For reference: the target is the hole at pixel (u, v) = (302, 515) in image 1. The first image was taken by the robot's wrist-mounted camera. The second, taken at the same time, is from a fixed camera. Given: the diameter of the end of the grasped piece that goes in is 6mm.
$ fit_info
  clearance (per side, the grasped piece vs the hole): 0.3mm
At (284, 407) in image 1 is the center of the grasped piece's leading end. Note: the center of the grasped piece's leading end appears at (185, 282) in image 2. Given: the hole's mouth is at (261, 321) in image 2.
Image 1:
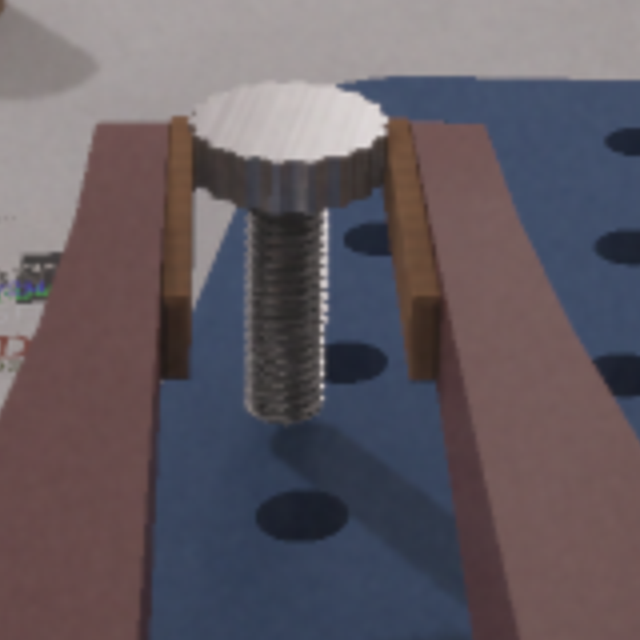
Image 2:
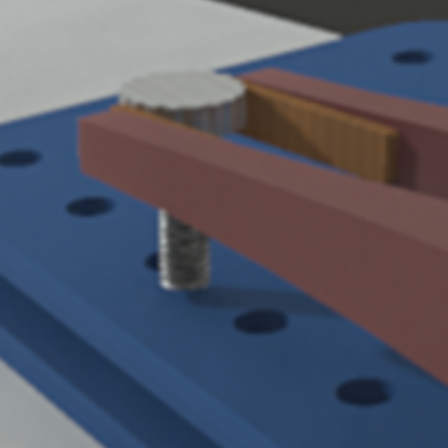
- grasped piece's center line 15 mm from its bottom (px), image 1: (286, 227)
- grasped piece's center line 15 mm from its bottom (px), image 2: (183, 160)
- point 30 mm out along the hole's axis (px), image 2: (249, 70)
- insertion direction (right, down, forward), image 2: [0.07, 0.88, 0.48]
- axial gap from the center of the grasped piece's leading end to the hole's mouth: 1.5 mm
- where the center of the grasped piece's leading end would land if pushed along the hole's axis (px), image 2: (186, 293)
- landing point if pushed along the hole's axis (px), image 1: (285, 424)
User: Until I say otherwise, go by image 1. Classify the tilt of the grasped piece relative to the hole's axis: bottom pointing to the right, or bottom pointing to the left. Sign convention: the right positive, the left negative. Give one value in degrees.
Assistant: -4
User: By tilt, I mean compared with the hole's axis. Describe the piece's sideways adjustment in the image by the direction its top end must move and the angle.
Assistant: Left, 4°
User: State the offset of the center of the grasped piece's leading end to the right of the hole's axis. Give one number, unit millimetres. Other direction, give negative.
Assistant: -0.9
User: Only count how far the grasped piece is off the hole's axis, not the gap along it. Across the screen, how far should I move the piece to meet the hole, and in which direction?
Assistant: 0.9 mm to the right
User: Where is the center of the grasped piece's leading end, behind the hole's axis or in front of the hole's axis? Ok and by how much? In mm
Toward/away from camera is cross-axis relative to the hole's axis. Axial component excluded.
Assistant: behind, 12.4 mm
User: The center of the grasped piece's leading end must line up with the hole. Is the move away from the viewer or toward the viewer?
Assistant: toward
